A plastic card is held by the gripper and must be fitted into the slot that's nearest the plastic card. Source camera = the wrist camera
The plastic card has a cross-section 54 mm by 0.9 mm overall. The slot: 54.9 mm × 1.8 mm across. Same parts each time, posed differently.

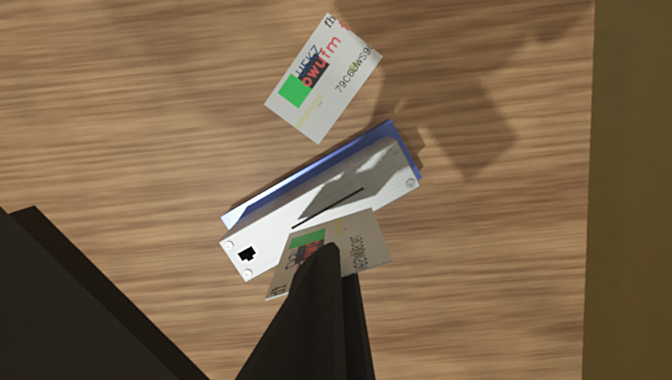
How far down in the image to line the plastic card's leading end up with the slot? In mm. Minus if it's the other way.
-3.7

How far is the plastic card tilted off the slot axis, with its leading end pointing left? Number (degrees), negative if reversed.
0

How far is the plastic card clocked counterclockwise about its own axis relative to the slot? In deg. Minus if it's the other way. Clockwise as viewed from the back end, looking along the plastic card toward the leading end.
-12
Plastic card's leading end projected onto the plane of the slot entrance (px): (330, 214)
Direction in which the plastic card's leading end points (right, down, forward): [0.00, -0.20, 0.98]

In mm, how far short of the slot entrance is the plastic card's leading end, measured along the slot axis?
Unclear from nearly end-on: roughly 0 to 22 mm. A look from the side would help.

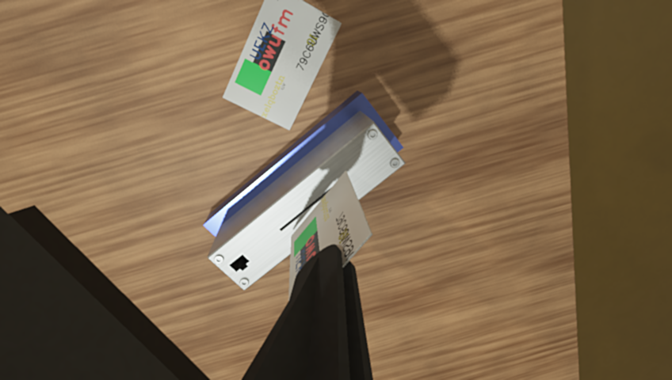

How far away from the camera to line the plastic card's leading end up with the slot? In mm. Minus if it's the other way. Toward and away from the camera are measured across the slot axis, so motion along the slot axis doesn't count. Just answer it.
1.6

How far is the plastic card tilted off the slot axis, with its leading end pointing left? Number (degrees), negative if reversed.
-1

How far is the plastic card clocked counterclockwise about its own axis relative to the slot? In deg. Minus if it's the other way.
12
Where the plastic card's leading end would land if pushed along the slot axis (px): (317, 200)
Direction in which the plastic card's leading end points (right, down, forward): [-0.09, -0.33, 0.94]
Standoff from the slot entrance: 6.1 mm

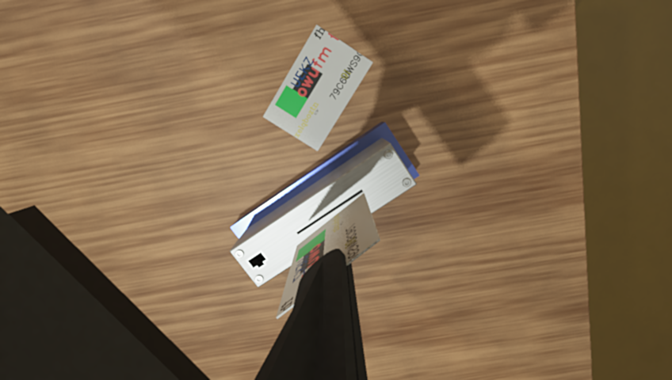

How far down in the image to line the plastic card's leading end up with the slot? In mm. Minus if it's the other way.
2.9

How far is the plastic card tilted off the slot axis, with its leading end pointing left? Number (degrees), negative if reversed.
0

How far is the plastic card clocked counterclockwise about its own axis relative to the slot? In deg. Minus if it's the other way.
5
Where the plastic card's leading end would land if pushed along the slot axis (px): (330, 208)
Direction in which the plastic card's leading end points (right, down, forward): [0.00, -0.21, 0.98]

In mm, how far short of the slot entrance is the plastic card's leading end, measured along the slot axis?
Unclear at this size: roughly 8 to 35 mm. A closer look would settle it.

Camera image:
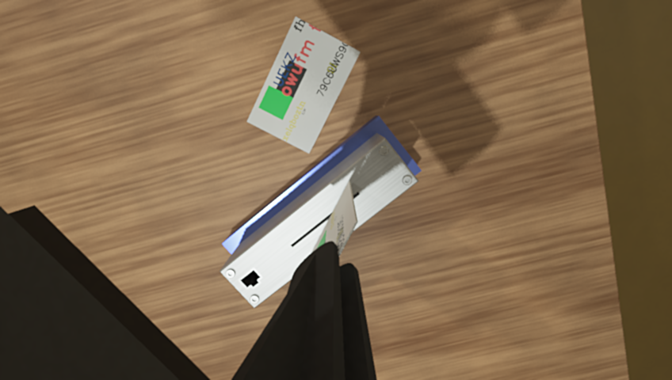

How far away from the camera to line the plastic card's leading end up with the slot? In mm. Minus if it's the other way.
1.6

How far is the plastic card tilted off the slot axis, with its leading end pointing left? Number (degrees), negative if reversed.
0

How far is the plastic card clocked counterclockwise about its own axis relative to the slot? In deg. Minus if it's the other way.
24
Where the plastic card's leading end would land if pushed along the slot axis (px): (329, 217)
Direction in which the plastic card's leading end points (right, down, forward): [0.00, -0.21, 0.98]
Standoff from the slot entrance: 2.7 mm
